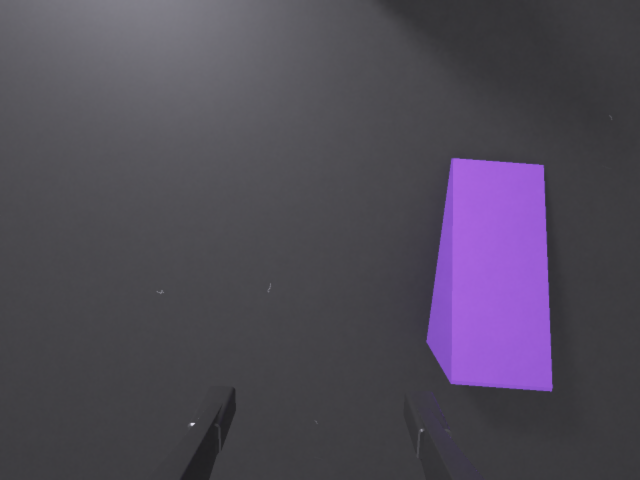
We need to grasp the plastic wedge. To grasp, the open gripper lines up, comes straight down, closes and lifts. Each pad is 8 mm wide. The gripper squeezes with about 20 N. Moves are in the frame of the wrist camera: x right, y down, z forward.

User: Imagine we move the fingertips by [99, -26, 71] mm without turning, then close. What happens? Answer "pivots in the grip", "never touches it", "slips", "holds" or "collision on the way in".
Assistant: holds

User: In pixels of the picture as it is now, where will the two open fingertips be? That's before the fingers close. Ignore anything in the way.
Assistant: [440, 300] and [552, 302]

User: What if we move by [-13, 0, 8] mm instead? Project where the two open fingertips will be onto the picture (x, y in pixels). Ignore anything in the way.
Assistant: [206, 391] and [365, 395]
